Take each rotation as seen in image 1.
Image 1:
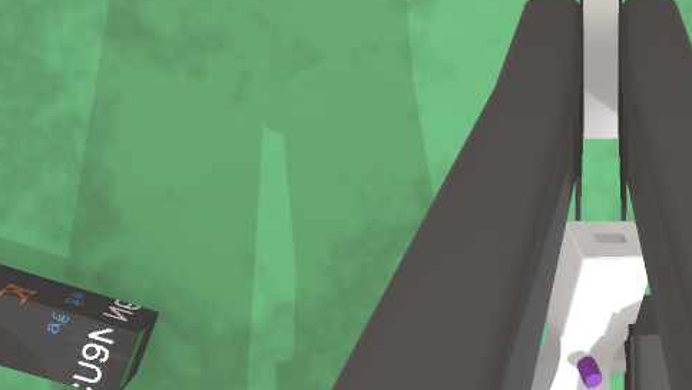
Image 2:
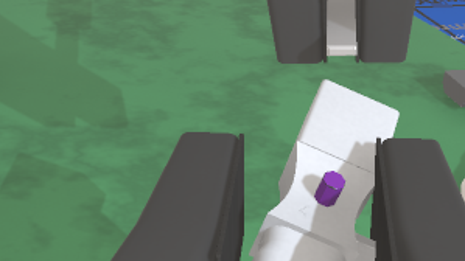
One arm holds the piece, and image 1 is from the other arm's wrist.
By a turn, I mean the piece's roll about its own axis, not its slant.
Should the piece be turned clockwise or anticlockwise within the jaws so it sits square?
clockwise
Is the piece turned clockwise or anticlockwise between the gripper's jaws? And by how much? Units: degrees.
anticlockwise, 17.6°
